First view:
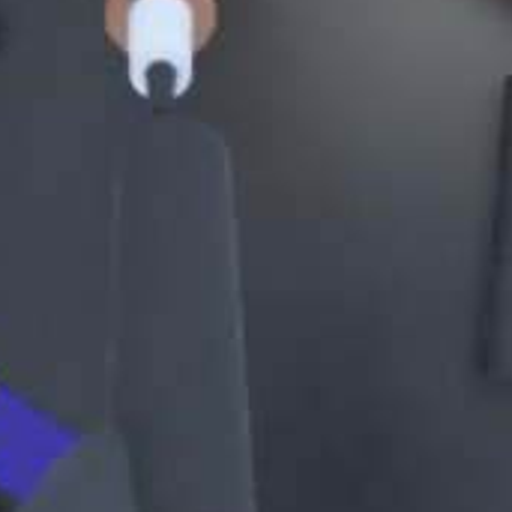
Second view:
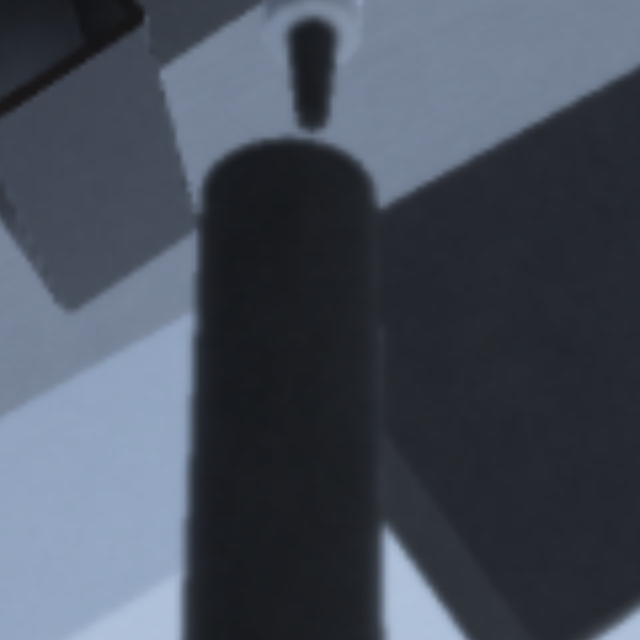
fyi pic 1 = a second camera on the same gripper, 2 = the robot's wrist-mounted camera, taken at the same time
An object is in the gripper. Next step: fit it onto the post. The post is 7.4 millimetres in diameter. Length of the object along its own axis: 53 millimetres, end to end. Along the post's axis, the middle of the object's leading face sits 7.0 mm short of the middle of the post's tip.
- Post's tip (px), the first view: [161, 114]
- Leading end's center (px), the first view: [172, 160]
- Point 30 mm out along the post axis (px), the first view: [162, 298]
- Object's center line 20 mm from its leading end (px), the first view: [174, 285]
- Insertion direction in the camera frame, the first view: [0.00, -0.74, 0.67]
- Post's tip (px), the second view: [312, 120]
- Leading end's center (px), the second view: [288, 196]
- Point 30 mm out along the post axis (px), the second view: [310, 479]
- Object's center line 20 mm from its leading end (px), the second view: [285, 439]
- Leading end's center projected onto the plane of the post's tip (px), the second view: [289, 120]
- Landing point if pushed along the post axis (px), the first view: [171, 122]
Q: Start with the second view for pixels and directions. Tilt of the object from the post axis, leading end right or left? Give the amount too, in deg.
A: 0°
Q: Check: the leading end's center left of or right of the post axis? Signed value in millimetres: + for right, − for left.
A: -1.5
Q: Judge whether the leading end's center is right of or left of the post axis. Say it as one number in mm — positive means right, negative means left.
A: -1.5
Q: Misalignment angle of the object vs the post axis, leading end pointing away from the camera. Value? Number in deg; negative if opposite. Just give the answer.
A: 0
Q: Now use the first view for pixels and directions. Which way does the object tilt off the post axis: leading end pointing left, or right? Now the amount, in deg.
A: 0°
